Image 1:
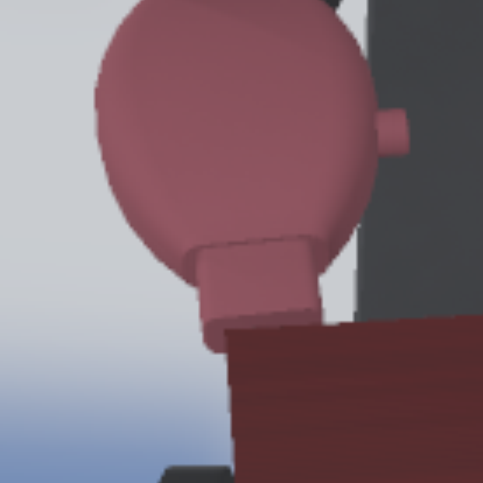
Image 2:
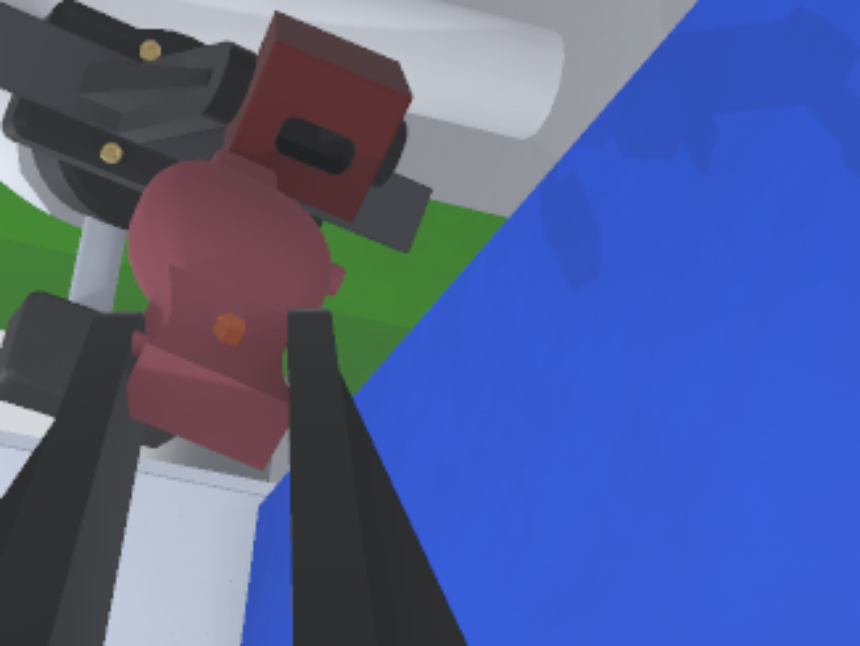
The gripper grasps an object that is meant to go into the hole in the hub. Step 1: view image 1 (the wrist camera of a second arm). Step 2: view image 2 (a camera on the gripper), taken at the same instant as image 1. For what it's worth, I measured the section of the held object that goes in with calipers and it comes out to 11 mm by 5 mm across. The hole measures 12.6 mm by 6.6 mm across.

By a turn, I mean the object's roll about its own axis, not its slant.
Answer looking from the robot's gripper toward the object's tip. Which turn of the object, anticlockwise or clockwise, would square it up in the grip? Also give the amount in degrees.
anticlockwise, 26.5°
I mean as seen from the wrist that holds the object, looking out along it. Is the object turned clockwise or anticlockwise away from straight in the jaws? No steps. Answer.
clockwise
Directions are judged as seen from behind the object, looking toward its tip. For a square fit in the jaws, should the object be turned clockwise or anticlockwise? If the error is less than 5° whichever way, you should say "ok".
anticlockwise
